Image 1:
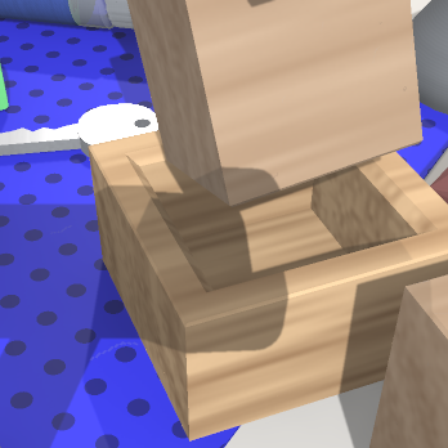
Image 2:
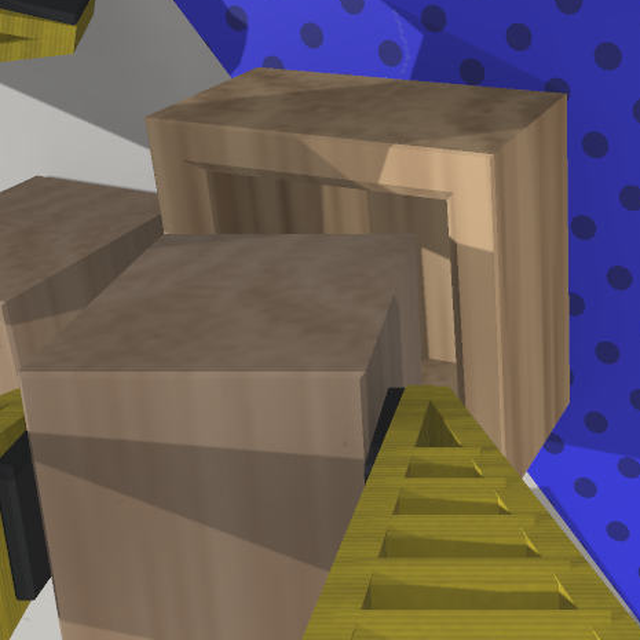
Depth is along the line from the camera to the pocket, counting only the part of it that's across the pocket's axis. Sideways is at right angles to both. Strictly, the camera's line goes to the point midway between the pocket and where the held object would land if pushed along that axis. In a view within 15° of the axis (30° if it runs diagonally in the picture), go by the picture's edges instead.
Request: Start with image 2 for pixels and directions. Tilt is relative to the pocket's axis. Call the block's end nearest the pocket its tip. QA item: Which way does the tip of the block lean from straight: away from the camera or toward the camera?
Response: The tip leans 18° away from the camera.

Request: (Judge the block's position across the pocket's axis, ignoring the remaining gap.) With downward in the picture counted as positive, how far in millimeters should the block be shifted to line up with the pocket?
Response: -1 mm

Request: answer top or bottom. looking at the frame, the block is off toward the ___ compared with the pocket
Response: bottom

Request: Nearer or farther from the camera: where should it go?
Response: nearer
